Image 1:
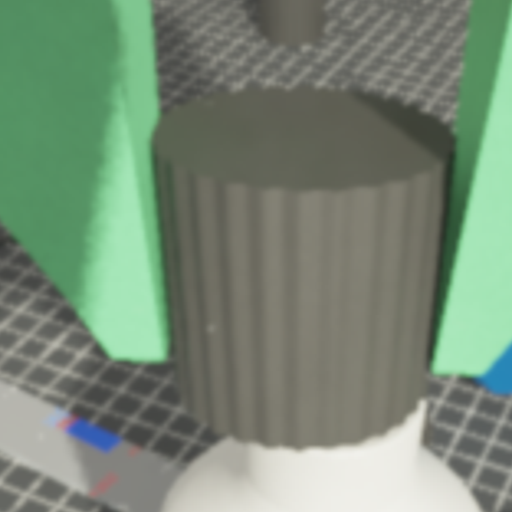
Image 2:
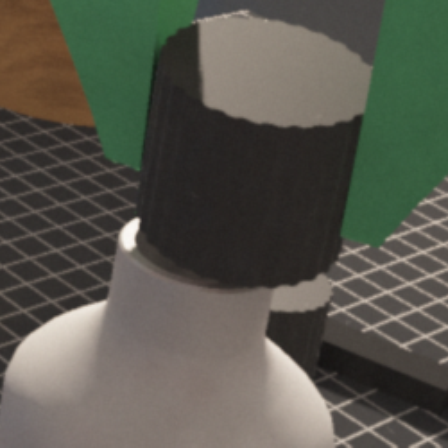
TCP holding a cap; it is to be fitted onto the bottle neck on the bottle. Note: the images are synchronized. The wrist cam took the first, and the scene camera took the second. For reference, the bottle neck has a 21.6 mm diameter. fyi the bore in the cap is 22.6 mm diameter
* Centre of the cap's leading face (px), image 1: [301, 379]
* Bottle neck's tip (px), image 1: [333, 390]
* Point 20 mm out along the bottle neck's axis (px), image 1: [345, 222]
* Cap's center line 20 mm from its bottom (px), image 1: [303, 185]
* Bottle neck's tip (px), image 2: [198, 249]
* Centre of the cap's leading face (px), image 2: [237, 224]
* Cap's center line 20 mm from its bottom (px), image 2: [262, 98]
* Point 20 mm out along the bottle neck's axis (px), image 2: [225, 115]
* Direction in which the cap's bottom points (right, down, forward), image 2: [-0.07, 0.88, 0.47]
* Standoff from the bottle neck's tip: 3.8 mm
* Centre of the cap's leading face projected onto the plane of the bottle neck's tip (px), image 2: [232, 249]
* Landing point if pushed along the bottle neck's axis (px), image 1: [300, 407]
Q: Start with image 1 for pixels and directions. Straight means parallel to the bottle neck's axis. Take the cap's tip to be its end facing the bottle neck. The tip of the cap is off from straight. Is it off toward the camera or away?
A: toward
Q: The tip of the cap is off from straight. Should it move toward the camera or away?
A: away
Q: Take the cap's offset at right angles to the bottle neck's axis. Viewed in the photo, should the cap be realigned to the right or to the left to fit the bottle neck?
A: Right
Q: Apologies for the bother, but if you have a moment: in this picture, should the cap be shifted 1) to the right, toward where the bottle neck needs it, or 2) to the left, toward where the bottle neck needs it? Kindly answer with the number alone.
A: 1
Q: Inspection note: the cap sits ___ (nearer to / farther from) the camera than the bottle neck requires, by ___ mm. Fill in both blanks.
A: Nearer to, 3.3 mm
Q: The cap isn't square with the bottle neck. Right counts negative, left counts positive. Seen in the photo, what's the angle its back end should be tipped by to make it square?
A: -2°
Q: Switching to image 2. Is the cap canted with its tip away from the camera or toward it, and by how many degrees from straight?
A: Tip away from the camera, 8°
